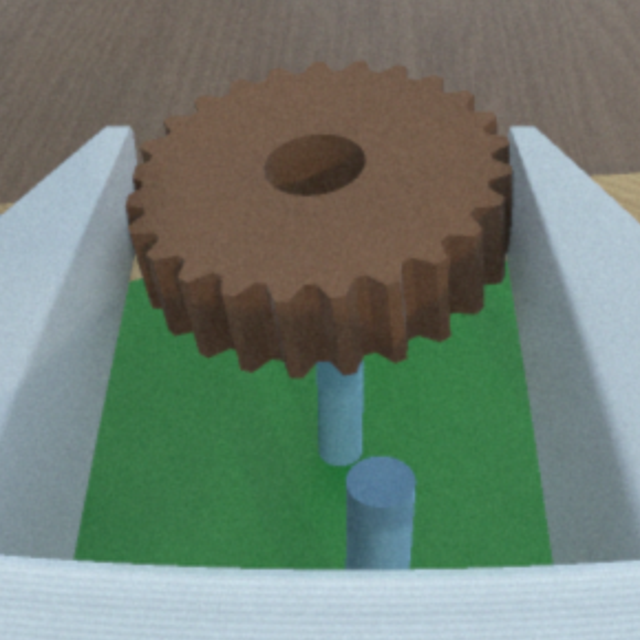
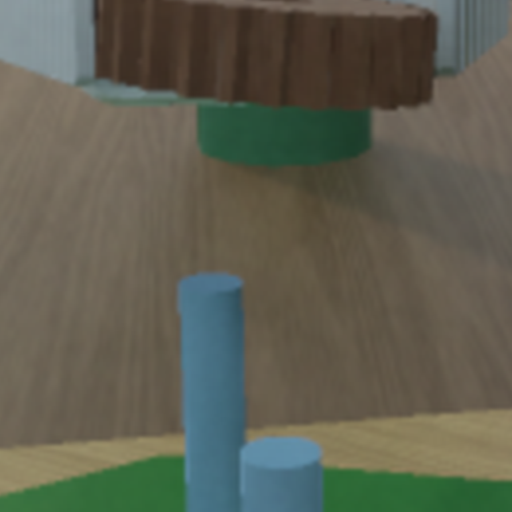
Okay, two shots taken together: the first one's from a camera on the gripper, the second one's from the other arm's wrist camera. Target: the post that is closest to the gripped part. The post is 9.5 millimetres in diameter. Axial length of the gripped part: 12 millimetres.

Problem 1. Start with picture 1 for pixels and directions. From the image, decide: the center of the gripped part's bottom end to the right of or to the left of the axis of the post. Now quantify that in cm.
Left, 0.76 cm
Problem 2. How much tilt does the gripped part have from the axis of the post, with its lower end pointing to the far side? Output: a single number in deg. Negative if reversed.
5
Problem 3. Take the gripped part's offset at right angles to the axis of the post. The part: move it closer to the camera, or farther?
Closer
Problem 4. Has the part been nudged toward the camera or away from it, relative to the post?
Away from it
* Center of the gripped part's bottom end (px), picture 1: [325, 239]
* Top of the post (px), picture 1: [381, 481]
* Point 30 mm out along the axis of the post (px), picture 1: [386, 315]
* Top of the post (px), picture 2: [210, 282]
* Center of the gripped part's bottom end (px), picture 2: [261, 84]
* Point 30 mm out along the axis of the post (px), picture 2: [205, 85]
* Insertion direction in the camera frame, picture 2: [0.00, 0.95, 0.32]
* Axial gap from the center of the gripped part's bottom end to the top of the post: 3.24 cm
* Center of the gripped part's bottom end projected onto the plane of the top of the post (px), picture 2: [265, 306]
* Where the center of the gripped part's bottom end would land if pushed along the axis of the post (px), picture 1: [327, 419]
